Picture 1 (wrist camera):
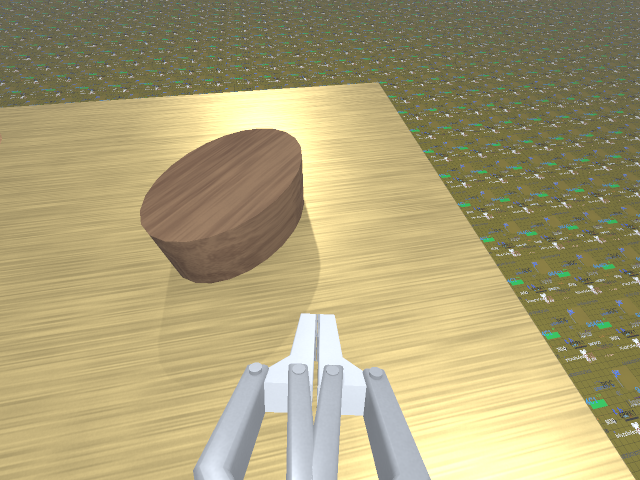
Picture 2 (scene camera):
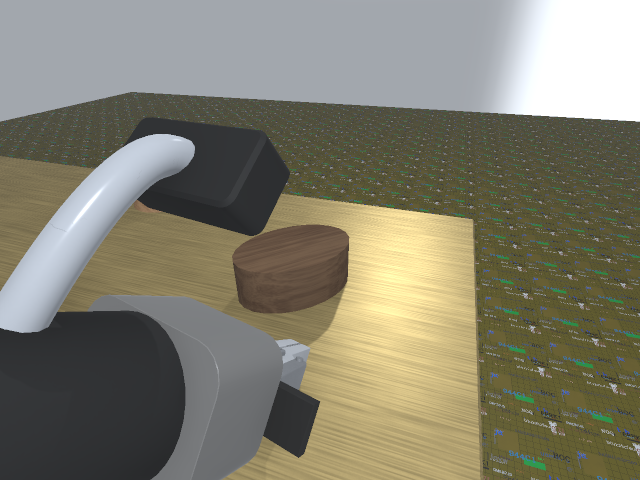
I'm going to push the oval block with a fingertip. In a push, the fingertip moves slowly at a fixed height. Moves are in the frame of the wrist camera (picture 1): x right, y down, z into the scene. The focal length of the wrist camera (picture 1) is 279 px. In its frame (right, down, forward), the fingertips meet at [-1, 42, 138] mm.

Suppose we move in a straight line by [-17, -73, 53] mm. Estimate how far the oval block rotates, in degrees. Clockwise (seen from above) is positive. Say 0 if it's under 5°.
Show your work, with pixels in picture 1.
The push goes from [317, 325] to [293, 195].
In picture 1, it goes mostly up.
The center of mass is at [237, 200]. Projected to the push's height, it's at [239, 209].
The push's line passes right of the center of mass.
Pushing up, right of the center of mass, turns it counterclockwise.
Answer: -16

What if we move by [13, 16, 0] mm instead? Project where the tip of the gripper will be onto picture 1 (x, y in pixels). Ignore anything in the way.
[343, 356]

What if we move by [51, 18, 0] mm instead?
[421, 362]
